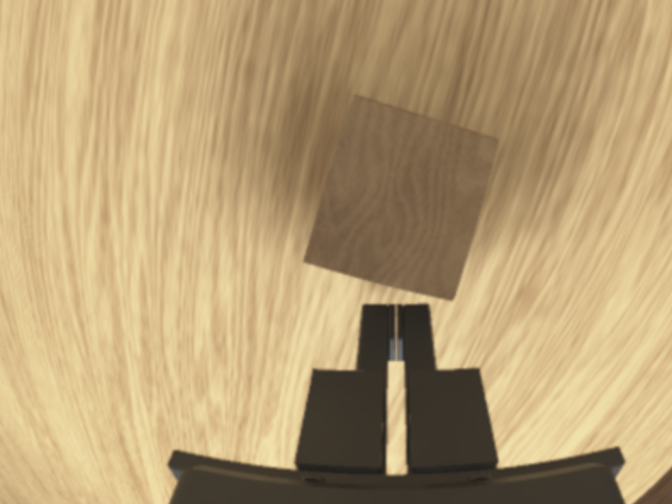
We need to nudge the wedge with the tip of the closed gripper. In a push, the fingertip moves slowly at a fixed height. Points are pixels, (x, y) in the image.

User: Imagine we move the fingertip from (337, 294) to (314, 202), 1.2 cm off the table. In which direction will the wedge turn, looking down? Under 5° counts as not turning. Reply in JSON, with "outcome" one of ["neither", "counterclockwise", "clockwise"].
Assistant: {"outcome": "clockwise"}
